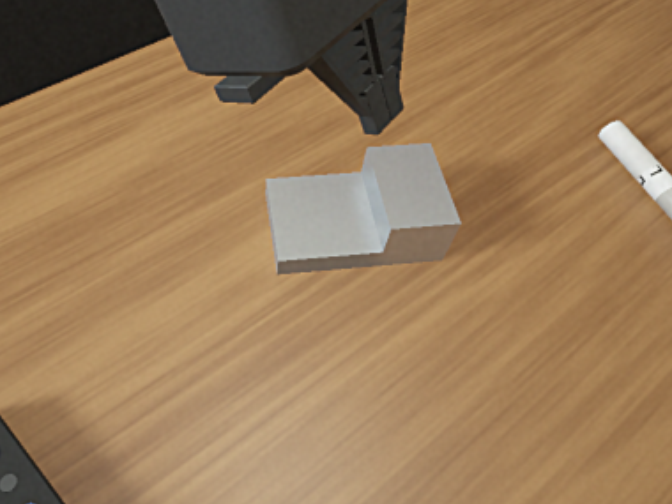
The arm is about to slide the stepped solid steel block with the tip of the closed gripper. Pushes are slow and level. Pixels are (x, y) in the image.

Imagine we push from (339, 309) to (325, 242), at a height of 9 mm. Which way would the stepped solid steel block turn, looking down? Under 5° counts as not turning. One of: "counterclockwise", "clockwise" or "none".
clockwise
